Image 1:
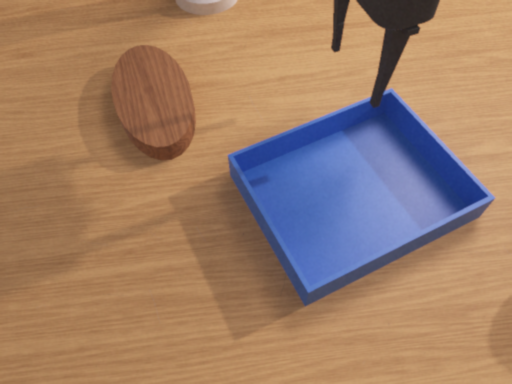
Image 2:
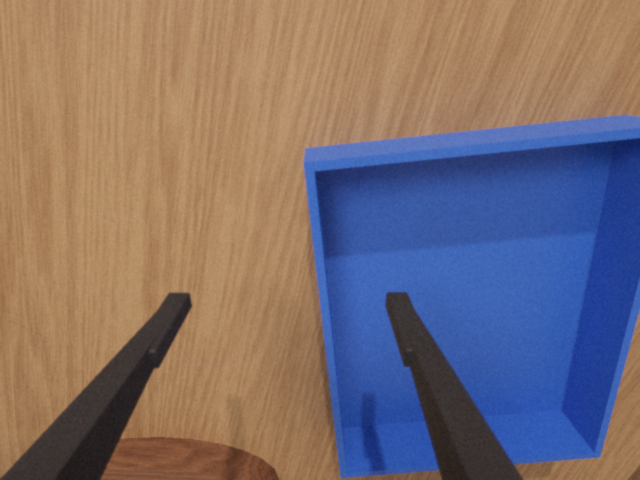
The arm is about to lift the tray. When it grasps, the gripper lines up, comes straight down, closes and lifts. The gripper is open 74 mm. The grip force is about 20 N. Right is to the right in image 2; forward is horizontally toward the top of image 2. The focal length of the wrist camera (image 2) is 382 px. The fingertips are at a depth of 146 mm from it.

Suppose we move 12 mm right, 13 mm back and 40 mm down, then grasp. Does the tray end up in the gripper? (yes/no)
yes
